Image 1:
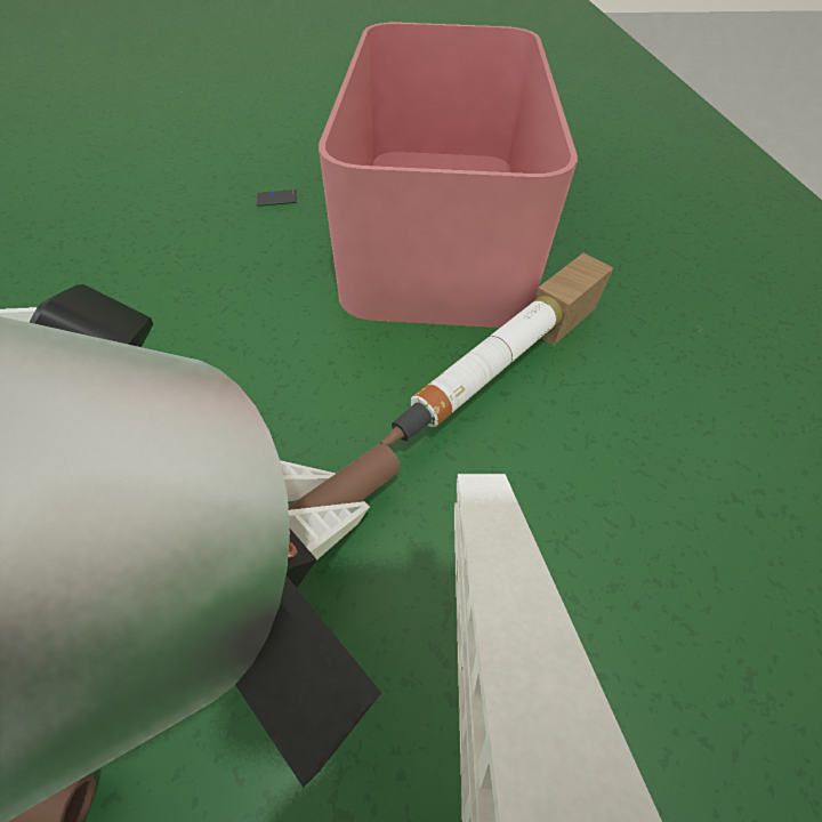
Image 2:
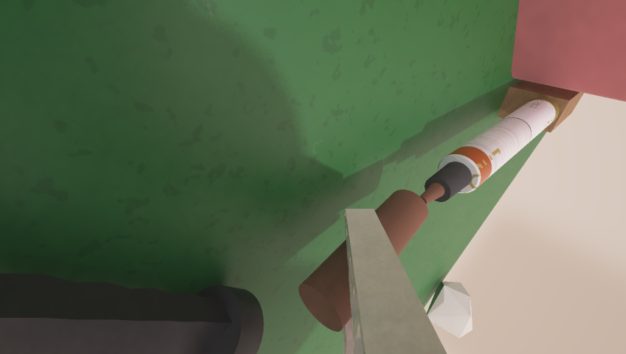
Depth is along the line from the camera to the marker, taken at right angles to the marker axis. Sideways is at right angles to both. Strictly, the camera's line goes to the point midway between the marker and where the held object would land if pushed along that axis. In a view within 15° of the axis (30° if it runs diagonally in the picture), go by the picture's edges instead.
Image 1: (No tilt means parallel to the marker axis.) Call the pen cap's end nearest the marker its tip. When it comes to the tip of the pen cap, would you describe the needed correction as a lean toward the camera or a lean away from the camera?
Toward
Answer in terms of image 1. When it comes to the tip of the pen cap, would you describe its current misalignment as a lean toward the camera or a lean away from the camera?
Away
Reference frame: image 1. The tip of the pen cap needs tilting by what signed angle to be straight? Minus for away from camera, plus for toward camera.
+8°
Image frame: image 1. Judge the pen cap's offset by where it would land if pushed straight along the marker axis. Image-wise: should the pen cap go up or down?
Up
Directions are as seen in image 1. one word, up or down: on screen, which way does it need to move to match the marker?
up
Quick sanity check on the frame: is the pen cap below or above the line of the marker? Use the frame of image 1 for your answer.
Below
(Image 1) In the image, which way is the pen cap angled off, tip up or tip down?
Tip down
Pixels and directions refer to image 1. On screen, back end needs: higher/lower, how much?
Lower, 3°
